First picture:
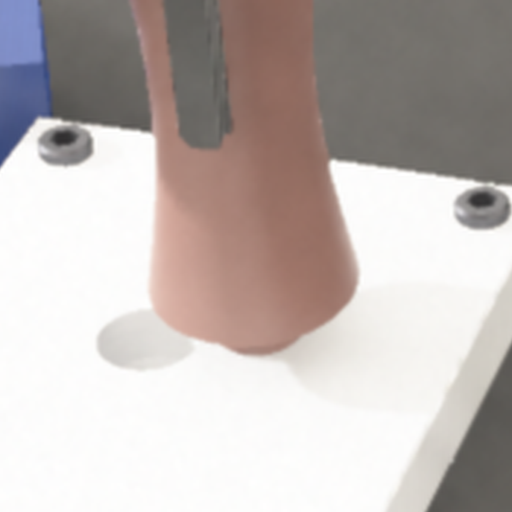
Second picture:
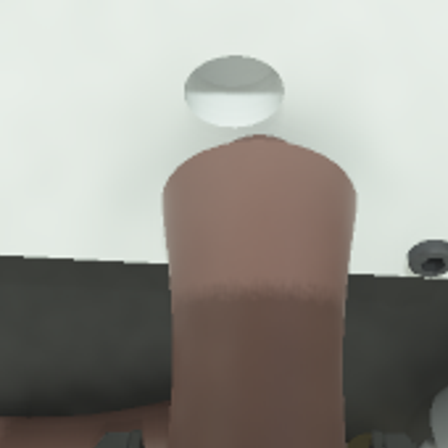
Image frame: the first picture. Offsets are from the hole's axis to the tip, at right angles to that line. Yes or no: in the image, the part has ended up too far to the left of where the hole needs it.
No

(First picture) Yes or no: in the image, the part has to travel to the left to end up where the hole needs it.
Yes

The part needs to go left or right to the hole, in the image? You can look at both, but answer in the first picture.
Left

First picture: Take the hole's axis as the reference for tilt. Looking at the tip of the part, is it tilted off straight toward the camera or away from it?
Away

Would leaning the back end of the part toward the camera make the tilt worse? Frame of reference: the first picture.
Yes

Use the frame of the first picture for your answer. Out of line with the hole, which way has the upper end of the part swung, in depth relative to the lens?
Toward the lens
